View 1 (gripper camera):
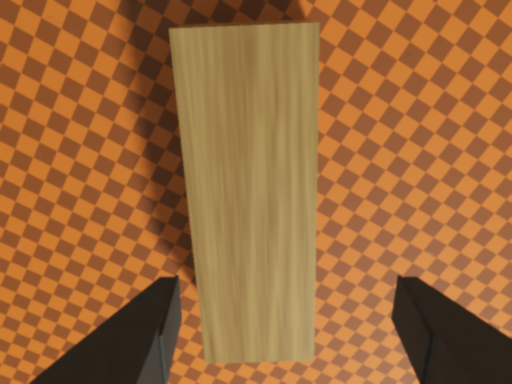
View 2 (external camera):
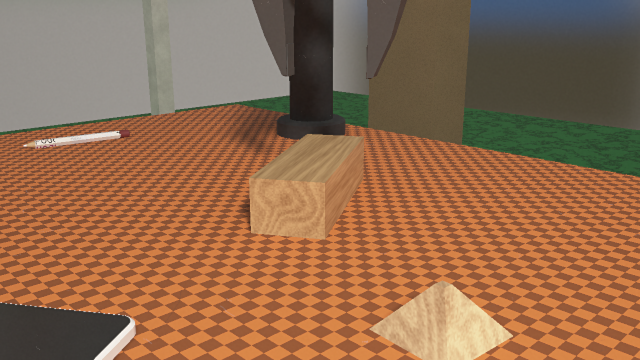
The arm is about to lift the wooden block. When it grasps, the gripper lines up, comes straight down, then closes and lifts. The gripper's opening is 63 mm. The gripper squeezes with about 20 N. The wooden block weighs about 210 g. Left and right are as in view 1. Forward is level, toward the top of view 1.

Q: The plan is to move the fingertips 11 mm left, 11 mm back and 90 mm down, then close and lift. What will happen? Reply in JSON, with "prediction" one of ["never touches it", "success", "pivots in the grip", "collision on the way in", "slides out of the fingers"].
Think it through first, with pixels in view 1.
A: Open fingertips: (187, 204) and (314, 204)
Their height above the table: 13 mm
Way in: clear.
The fingers overlap it by 28 mm from their tips.
Width at the pads: 54 mm
Once gripped, the pads press on it head-on.
Weight: about 210 g
Center of mass: (253, 201), 5 mm horizontally from the middle of where it's gripped
The pads can hold that.
Answer: {"prediction": "success"}
